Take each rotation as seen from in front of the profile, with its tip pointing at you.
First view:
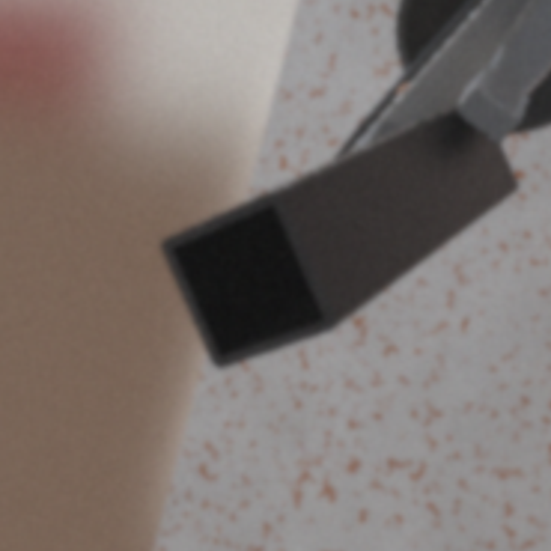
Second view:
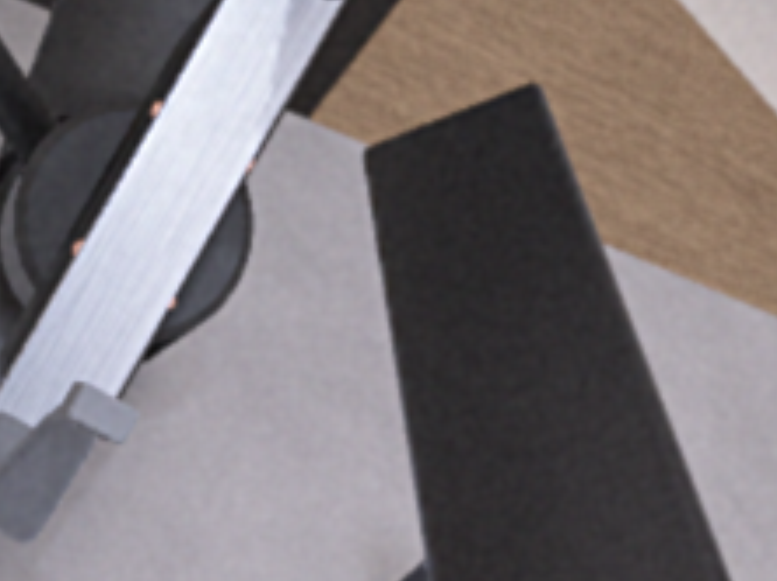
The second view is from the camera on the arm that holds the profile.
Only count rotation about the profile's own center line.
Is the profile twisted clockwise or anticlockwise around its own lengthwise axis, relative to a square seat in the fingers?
clockwise
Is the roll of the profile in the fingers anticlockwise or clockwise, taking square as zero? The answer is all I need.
clockwise
